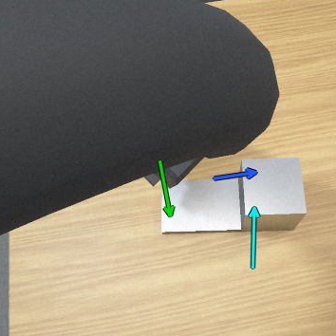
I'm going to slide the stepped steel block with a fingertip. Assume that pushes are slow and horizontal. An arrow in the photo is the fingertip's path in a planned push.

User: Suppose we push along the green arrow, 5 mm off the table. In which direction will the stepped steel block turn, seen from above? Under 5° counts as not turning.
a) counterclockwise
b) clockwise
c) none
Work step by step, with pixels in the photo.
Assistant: The push goes from (160, 161) to (170, 215).
In the photo, it goes mostly down.
The center of mass is at (254, 198). Projected to the push's height, it's at (252, 205).
The push's line passes left of the center of mass.
Pushing down, left of the center of mass, turns it counterclockwise.
Answer: a
